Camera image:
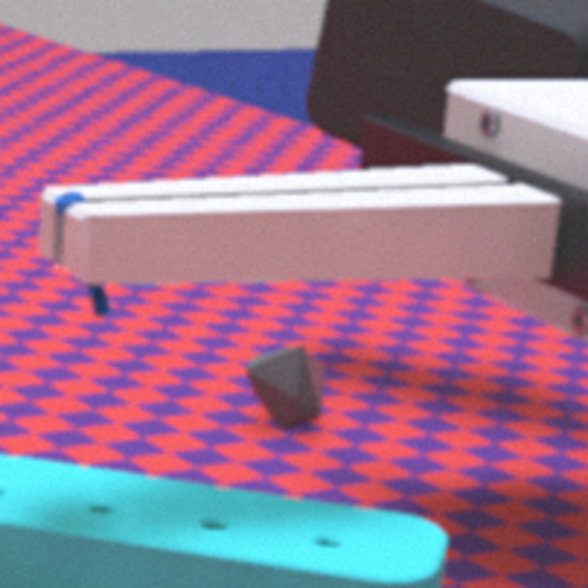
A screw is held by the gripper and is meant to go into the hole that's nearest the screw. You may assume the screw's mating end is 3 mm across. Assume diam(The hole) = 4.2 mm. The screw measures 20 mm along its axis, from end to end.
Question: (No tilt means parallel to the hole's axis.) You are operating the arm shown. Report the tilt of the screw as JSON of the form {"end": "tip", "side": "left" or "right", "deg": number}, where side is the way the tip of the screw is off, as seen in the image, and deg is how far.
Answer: {"end": "tip", "side": "right", "deg": 19}
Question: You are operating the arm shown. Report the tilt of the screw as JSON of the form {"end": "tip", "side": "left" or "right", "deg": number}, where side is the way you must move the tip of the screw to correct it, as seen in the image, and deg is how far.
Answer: {"end": "tip", "side": "left", "deg": 19}
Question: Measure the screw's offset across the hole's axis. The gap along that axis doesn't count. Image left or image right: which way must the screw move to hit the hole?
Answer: Image right
